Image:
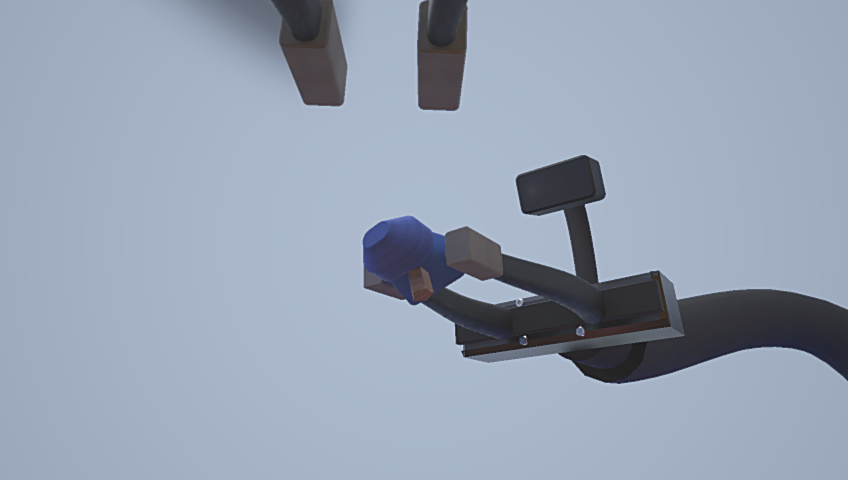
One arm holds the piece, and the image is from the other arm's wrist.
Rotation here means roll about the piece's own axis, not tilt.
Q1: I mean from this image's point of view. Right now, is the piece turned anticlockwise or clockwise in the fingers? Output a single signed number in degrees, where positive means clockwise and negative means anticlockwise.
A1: -19
